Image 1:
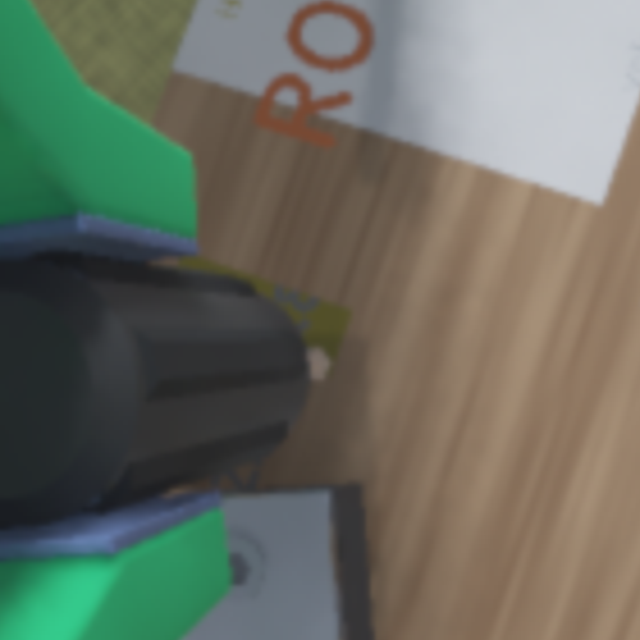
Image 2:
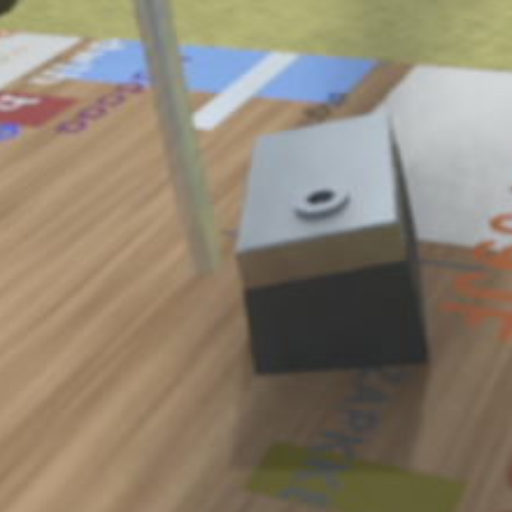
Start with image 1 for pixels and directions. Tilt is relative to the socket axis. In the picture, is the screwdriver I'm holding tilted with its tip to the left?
No

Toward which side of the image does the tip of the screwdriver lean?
Right

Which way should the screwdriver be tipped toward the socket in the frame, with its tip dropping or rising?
dropping

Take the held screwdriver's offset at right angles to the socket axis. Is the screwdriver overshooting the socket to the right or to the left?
right

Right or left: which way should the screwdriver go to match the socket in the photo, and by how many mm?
Left, 16.4 mm

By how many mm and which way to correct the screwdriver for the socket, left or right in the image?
16.4 mm left

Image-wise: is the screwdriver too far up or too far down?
Too far up

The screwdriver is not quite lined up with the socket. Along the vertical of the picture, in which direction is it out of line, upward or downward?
Upward
